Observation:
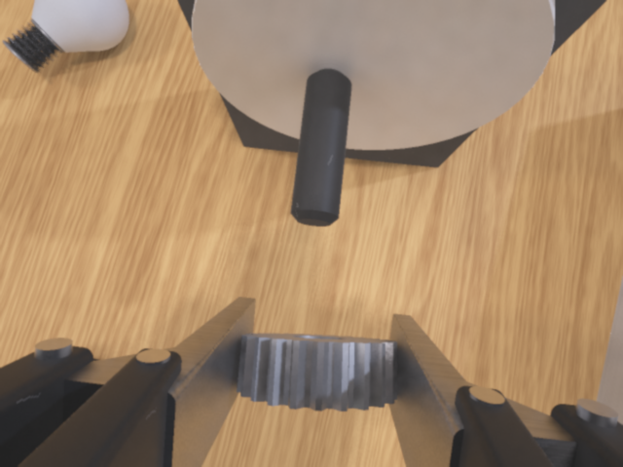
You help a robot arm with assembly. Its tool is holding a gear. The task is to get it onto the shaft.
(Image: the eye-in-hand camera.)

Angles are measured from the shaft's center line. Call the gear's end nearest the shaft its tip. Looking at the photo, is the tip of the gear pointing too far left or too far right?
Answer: It's pointing too far left.

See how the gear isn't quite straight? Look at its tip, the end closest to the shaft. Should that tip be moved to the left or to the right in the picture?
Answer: Right

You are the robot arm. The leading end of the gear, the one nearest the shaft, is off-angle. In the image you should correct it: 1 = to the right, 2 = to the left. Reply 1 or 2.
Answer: 1

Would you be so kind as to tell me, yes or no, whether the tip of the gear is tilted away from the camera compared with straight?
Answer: Yes

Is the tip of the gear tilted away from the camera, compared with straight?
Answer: Yes

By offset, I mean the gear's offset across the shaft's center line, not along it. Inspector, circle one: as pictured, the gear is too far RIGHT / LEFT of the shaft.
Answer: Right

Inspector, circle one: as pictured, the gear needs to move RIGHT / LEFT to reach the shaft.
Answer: Left
